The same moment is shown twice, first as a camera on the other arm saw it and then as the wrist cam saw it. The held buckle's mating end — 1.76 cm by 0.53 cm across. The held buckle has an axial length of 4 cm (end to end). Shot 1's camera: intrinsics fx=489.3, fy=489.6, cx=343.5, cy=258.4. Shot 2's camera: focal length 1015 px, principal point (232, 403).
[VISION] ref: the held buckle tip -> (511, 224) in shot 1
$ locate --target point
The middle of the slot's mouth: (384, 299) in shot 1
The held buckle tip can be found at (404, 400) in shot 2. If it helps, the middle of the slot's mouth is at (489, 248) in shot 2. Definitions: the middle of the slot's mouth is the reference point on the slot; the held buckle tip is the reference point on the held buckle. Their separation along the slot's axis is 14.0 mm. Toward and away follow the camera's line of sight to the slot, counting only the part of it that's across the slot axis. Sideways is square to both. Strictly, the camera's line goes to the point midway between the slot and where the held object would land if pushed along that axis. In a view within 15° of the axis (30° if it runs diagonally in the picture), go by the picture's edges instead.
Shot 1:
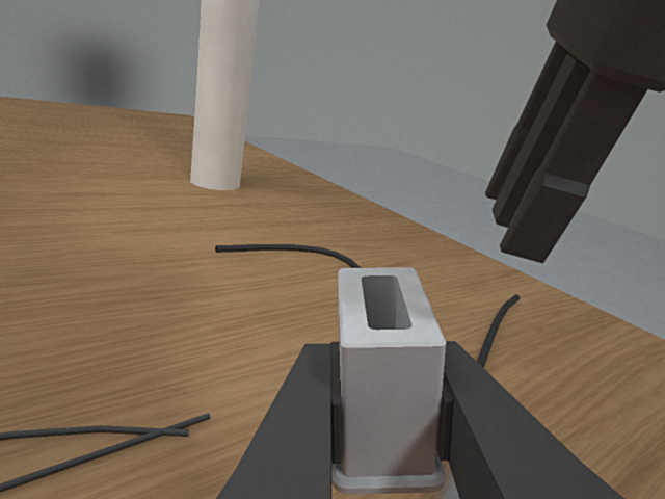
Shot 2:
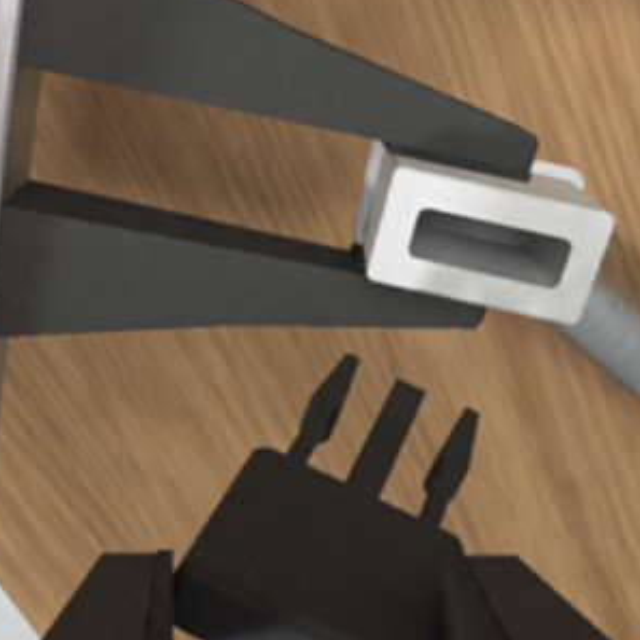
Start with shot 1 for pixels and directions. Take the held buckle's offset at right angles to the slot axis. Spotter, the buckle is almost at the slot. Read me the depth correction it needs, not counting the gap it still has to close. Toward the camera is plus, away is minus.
-3.0 mm

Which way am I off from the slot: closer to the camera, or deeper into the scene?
Closer to the camera.

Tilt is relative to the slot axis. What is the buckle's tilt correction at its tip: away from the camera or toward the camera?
The tip needs 11° toward the camera.

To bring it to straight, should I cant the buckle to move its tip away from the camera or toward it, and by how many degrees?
Tip toward the camera, 11°

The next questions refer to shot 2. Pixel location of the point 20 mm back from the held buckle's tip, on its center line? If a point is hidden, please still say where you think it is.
(353, 508)

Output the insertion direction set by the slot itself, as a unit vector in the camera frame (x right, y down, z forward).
[0.09, -0.38, 0.92]

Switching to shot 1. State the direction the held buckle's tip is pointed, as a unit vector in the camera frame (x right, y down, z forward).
[-0.24, 0.79, 0.57]

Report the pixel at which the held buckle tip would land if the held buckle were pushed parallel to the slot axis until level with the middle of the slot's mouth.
(499, 319)

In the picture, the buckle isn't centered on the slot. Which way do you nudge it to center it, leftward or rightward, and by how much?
Leftward, 16.8 mm

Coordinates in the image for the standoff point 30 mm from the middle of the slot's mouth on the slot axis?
(389, 92)

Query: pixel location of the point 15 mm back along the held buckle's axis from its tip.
(569, 114)

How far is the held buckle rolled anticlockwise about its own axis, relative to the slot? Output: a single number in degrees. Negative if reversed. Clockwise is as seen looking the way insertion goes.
-7

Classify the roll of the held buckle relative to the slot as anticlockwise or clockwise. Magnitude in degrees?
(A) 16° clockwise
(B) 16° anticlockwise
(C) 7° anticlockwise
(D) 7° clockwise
D

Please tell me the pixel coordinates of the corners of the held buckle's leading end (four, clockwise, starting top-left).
(484, 191), (519, 201), (544, 264), (501, 252)

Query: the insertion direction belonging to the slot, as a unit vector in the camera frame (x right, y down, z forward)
[0.00, 0.93, 0.37]

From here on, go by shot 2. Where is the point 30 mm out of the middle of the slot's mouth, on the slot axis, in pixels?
(537, 327)

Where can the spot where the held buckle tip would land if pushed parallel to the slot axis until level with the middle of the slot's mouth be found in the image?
(396, 357)
